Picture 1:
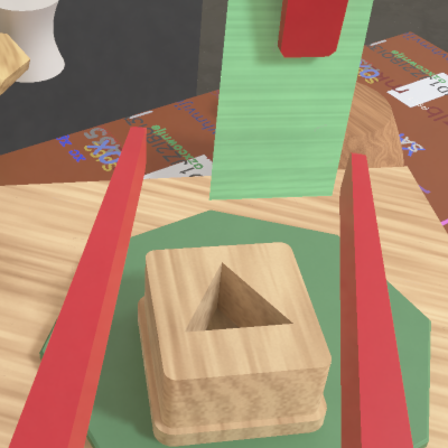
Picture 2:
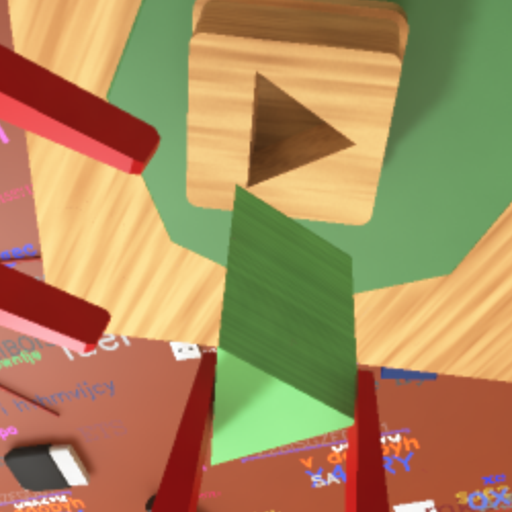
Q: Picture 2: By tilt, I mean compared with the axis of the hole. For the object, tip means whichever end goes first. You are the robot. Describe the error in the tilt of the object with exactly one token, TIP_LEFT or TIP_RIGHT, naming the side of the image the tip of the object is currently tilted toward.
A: TIP_LEFT
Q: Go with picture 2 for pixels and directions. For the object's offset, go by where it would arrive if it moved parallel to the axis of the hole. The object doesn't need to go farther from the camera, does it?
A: No, it doesn't.
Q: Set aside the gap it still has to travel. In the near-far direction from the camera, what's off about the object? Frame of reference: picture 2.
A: It's too far from the camera.
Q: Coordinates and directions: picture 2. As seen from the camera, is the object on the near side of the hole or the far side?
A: far
